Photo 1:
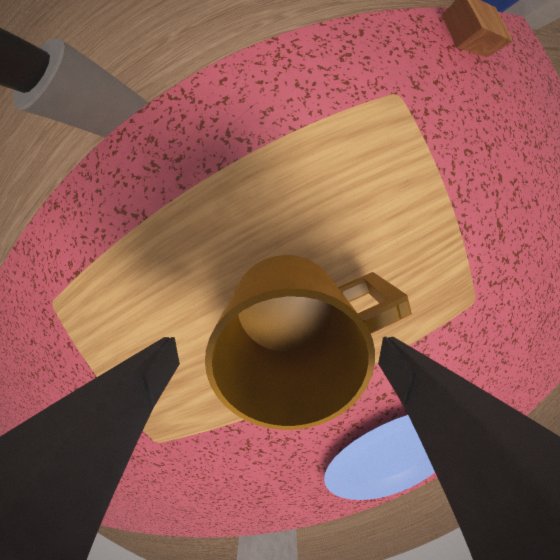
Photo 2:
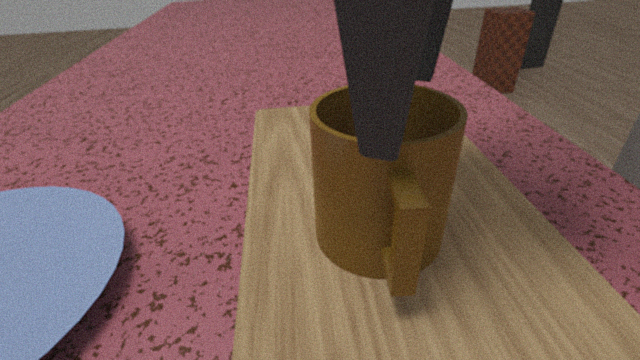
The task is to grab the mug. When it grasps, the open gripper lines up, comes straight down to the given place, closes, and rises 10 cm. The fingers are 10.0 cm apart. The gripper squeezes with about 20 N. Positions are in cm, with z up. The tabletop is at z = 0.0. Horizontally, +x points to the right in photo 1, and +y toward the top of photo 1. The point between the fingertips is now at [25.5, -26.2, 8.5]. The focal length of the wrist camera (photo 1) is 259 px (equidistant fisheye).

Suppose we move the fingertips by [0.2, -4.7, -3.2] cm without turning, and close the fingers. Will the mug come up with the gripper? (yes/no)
no

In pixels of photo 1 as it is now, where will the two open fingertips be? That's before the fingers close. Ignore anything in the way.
[208, 386] and [356, 385]

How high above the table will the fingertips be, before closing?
5.4 cm

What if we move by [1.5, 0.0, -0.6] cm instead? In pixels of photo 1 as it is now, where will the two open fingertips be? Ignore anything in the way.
[208, 346] and [400, 342]

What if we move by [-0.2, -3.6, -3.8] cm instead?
[201, 368] and [349, 368]
